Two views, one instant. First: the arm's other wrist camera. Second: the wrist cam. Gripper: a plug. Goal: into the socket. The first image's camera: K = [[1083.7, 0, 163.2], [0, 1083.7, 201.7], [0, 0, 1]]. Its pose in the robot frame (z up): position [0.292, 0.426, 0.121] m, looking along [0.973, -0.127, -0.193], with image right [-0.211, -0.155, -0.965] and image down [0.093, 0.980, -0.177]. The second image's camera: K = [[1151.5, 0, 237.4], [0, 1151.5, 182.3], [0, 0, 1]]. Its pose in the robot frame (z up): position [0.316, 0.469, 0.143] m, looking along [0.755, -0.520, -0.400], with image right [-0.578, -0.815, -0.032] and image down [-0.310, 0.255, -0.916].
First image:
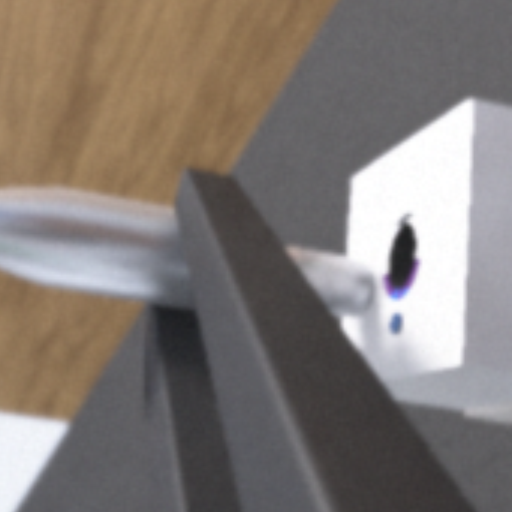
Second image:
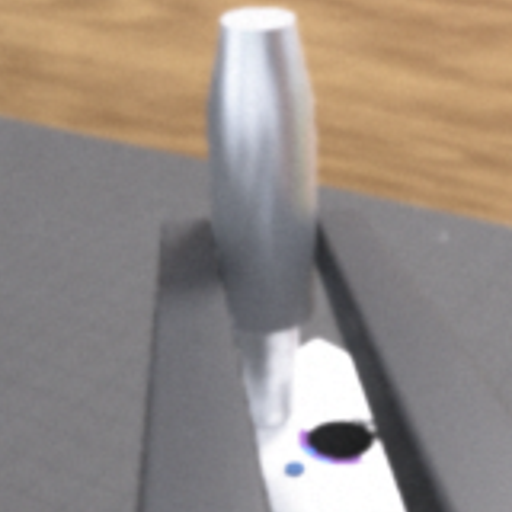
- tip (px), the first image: [366, 291]
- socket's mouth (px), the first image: [402, 256]
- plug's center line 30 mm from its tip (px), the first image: [44, 235]
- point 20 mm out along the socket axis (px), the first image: [179, 215]
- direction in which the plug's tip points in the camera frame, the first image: [0.97, 0.18, 0.19]
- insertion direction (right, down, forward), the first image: [0.97, 0.18, 0.19]
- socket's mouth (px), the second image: [340, 439]
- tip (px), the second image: [267, 414]
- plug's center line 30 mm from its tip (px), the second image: [259, 98]
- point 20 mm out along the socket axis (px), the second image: [342, 231]
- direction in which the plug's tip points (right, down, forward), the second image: [0.03, 0.92, 0.40]
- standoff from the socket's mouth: 0.000 m
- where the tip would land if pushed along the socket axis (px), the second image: [267, 416]
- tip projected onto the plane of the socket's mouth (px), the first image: [367, 291]
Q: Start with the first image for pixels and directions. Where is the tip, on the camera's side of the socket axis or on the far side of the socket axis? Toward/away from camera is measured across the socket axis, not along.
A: far side
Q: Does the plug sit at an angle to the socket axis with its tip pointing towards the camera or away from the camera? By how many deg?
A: 0°
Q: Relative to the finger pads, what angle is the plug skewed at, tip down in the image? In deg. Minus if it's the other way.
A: 0
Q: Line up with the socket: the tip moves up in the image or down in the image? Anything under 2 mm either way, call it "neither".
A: up
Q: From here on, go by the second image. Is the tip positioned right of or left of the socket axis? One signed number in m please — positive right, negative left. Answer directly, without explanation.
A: -0.006
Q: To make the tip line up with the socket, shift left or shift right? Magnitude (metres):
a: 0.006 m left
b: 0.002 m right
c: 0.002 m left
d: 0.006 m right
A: d
